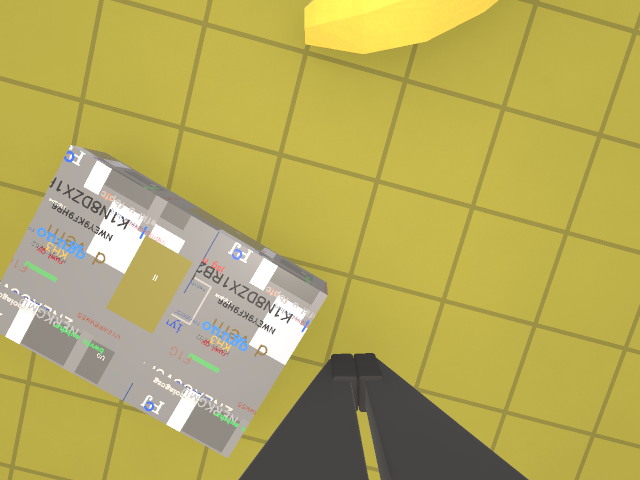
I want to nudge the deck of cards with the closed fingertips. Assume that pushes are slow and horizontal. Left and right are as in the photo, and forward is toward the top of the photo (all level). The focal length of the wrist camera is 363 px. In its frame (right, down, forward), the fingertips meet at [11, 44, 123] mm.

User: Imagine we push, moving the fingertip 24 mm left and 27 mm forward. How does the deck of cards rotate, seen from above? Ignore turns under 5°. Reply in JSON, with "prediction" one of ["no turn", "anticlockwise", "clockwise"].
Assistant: {"prediction": "anticlockwise"}
